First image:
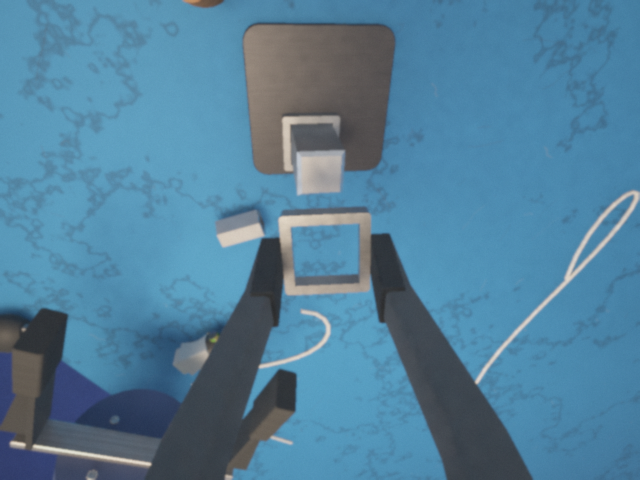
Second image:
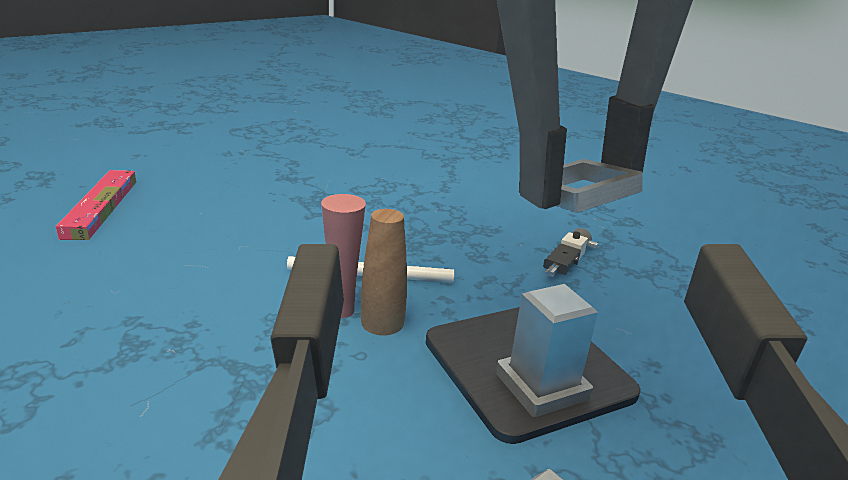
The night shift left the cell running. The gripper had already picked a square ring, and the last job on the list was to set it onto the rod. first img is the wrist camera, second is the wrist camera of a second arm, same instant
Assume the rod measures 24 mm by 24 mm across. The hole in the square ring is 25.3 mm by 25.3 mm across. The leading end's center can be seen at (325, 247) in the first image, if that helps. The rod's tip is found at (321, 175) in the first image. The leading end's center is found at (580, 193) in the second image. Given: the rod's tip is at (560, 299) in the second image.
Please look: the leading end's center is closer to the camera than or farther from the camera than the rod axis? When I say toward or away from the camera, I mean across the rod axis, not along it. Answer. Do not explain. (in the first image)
Farther
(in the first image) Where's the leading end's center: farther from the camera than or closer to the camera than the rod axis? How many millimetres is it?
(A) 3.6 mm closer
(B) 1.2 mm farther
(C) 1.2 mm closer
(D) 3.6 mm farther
D
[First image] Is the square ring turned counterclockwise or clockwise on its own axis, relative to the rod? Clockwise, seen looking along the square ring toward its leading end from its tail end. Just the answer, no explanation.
Counterclockwise
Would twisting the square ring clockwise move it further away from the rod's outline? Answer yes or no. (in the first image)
No
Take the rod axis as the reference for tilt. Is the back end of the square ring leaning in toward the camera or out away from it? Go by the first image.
toward
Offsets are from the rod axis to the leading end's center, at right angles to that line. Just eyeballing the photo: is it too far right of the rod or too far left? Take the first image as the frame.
It's too far left.
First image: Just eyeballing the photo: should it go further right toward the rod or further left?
It should go further right.
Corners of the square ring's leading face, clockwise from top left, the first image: (280, 209), (368, 205), (367, 281), (286, 285)
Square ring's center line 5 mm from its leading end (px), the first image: (326, 253)
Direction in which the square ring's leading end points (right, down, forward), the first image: [-0.02, -0.41, 0.91]
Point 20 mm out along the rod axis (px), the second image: (568, 260)
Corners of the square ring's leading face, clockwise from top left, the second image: (520, 194), (584, 175), (644, 191), (576, 213)
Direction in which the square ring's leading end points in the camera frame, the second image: [0.12, 0.93, 0.36]
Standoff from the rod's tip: 54.4 mm
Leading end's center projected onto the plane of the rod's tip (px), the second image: (556, 308)
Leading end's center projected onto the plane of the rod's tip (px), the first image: (309, 185)
